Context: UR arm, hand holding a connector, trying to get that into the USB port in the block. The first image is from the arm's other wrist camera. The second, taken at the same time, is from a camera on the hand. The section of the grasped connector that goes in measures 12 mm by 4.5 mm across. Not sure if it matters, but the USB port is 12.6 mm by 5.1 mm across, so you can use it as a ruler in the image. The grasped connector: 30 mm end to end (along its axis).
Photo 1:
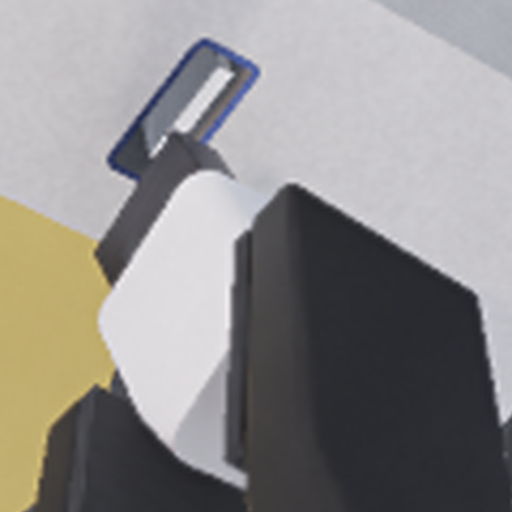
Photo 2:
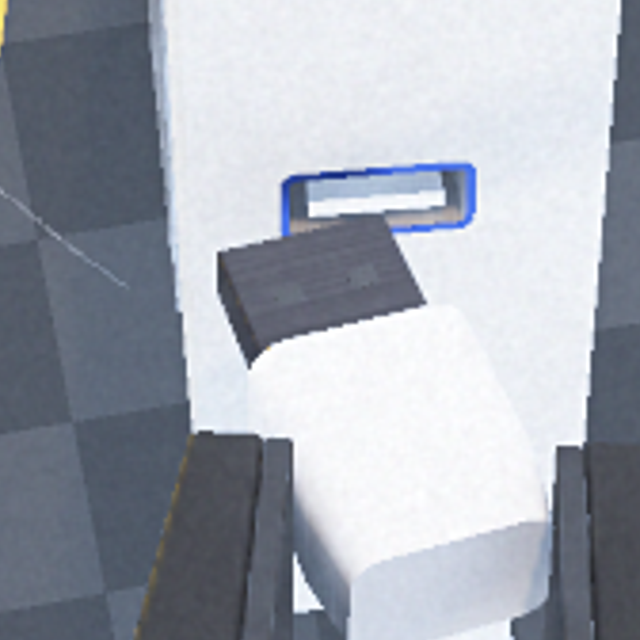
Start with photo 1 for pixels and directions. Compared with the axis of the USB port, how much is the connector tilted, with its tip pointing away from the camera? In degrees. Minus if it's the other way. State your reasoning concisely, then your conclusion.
Tip at (155, 201)
20 mm back along its center line: (225, 320)
If it were straight, that would be at (190, 364)
The difference has a component of 30.1 px towards the camera
At about 11.16 px/mm, that's 30.1 / 11.16 = 2.7 mm
Its back end leans asin(2.7 / 20) = 8° that way, so its tip points away from the camera
So: +8

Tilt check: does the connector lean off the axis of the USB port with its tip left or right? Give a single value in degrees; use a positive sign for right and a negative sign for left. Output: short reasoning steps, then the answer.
Tip at (155, 201)
20 mm back along its center line: (225, 320)
If it were straight, that would be at (190, 364)
The difference has a component of 43.6 px right
At about 14.21 px/mm, that's 43.6 / 14.21 = 3.1 mm
Its back end leans asin(3.1 / 20) = 9° that way, so its tip points left
So: -9

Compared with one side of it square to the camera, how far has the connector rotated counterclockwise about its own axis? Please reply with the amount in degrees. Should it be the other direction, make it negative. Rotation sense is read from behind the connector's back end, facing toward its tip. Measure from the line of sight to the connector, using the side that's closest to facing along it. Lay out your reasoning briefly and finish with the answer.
Across its tip, its midline runs from (114, 264) to (195, 138)
Square to the camera, that would run from (88, 241) to (220, 161)
So it's rolled about 30° counterclockwise
So: +30

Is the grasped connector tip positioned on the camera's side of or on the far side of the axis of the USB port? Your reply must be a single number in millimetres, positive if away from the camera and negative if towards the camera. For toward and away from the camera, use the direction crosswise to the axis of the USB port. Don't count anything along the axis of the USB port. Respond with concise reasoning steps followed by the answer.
Photo 1: tip at (155, 201), USB port at (182, 116)
Photo 2: tip at (300, 253), USB port at (378, 201)
Let g be the gap along the axis, d the offset away from photo 1's camera, and s the offset to the right in photo 1
s ≈ -3.7 mm
In photo 1 it looks 5.9 mm out along the axis: 0.56 g + 0.83 d + 0.02 s = 5.9
In photo 2 it looks -5.9 mm across the axis (right is positive): -0.79 d + 0.61 s = -5.9
Solving: g = 3.8 mm, d = 4.6 mm
So: +4.6

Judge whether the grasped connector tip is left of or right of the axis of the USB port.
Left

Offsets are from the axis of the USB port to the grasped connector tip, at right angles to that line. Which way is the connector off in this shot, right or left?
It's off to the left.
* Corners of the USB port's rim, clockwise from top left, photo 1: (202, 43), (254, 71), (163, 187), (112, 161)
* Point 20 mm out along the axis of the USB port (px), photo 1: (221, 268)
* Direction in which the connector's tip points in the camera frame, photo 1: [-0.31, -0.27, 0.91]
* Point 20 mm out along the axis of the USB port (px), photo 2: (417, 411)
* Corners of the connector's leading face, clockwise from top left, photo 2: (215, 249), (382, 210), (382, 257), (217, 296)
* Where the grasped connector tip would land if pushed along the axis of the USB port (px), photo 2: (294, 217)
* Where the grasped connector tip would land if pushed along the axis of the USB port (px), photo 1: (149, 174)
